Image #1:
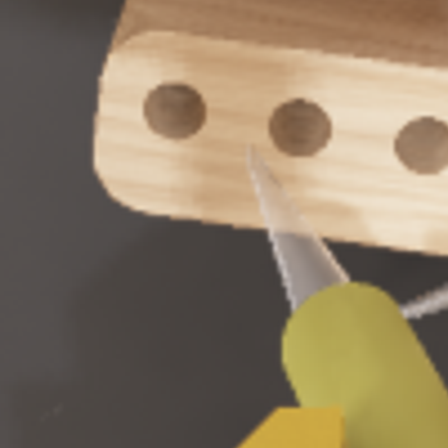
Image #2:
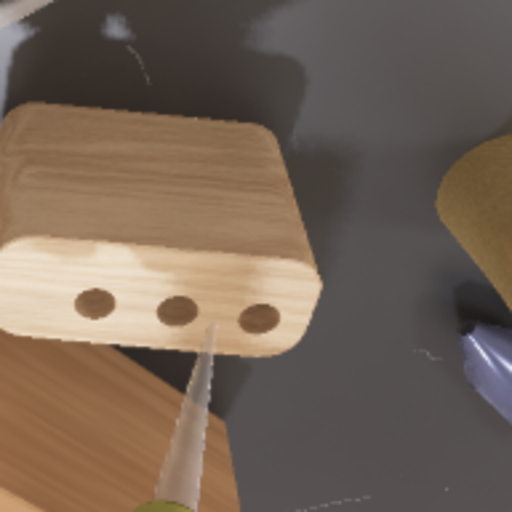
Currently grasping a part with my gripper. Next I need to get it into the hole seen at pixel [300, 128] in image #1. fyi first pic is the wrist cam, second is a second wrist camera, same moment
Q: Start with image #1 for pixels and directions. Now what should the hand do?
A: Swing the part's back end 15° left and 5° farther from the camera, pivoting on its tip. Shift the part 5.7 mm right and 1.4 mm closer to the camera. Then guide it straight in.
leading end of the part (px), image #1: (249, 150)
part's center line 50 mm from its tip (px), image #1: (363, 381)
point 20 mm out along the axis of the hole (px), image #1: (294, 213)
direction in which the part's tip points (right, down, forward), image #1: [-0.19, -0.22, 0.96]
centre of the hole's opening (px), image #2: (177, 311)
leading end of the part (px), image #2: (213, 323)
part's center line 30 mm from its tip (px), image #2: (184, 456)
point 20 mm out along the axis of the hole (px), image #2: (189, 392)
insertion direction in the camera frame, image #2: [0.03, -0.65, 0.76]
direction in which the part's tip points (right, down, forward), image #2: [0.29, -0.66, 0.69]
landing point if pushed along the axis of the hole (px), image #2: (210, 307)
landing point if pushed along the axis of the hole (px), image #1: (251, 134)
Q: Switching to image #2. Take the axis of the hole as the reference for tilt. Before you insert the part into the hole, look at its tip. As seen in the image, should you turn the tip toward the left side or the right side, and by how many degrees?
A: The left side, 16 degrees
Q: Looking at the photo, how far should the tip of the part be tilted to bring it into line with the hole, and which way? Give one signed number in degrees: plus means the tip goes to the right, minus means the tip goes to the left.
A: -16°
